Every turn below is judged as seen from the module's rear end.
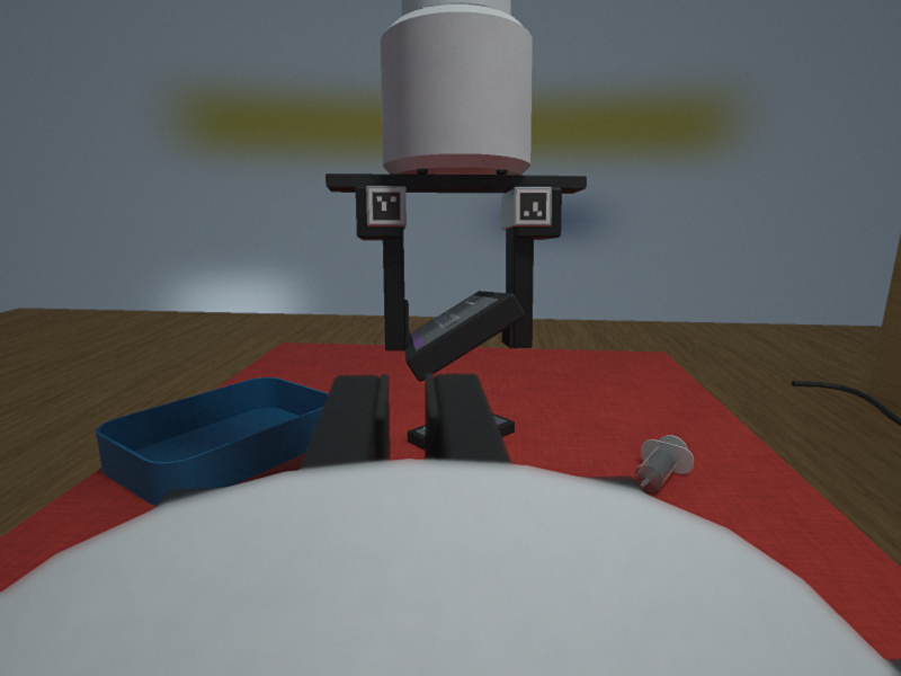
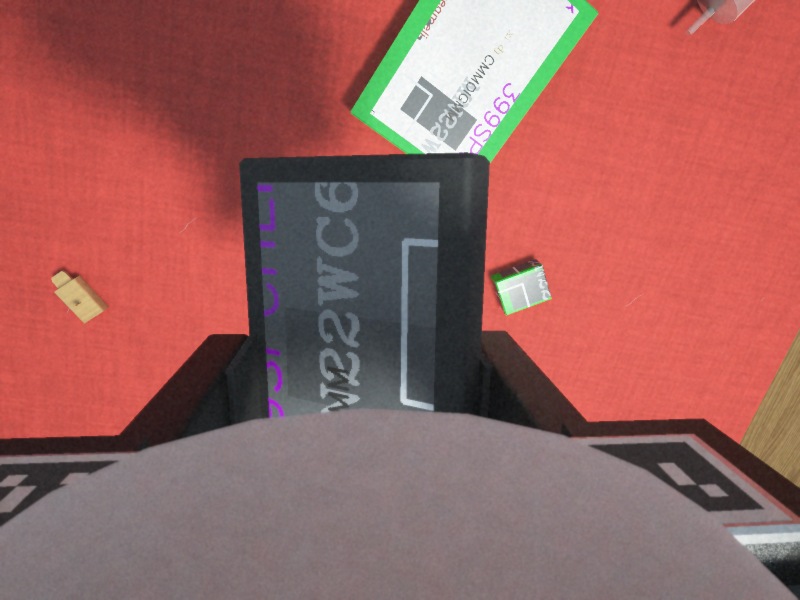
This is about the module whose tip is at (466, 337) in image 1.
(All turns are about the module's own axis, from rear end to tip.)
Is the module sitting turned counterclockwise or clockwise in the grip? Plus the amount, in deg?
clockwise, 31°

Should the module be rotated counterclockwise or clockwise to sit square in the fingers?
counterclockwise

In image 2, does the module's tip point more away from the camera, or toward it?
away
